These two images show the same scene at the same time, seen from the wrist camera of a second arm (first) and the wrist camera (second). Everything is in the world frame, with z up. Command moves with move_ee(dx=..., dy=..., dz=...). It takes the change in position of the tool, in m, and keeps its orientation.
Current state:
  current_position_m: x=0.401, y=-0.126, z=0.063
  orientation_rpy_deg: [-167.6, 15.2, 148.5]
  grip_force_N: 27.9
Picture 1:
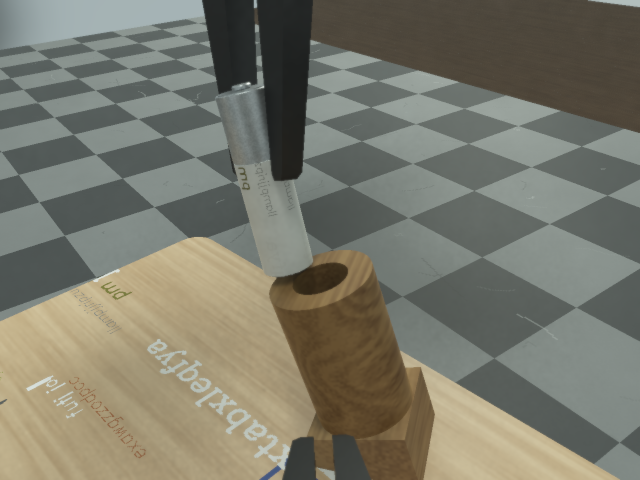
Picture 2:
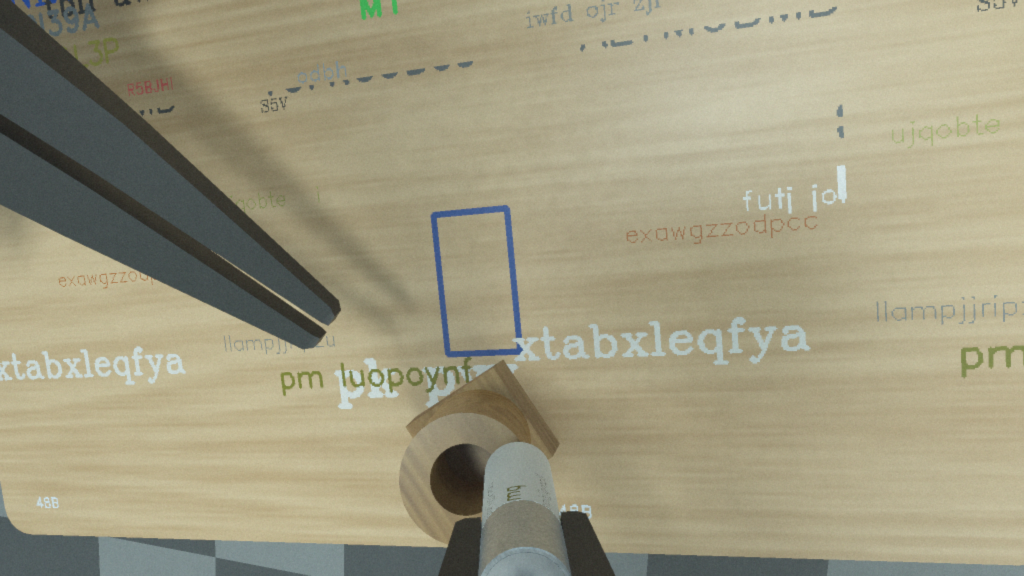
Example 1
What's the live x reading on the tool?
0.401
